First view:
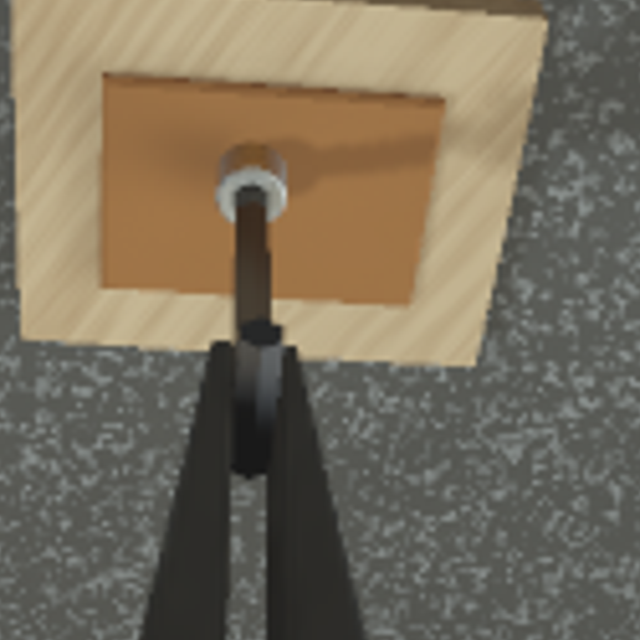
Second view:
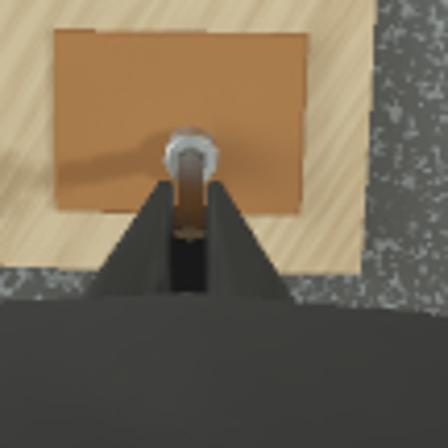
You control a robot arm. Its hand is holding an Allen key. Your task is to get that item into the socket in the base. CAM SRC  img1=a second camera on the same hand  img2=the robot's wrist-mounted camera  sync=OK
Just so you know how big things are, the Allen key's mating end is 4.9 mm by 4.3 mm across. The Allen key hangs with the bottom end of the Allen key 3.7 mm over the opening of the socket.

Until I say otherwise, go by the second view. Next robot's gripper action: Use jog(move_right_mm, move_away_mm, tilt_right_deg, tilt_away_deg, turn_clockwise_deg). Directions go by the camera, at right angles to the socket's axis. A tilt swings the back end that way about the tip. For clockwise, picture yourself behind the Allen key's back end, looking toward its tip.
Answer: jog(0.1, -0.1, 0, 0, 0)
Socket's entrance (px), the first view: x=251, y=200
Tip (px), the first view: x=252, y=215
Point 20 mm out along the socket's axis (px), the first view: x=250, y=292
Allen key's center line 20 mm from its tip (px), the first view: x=251, y=311
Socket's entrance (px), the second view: x=191, y=160
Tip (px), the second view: x=190, y=166
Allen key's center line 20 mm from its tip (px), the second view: x=189, y=200
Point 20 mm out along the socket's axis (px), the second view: x=190, y=193
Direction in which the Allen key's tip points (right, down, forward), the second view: [0.00, -0.16, 0.99]
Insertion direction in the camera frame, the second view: [0.00, -0.16, 0.99]
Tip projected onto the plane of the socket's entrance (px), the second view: x=190, y=161
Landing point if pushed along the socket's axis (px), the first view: x=252, y=199
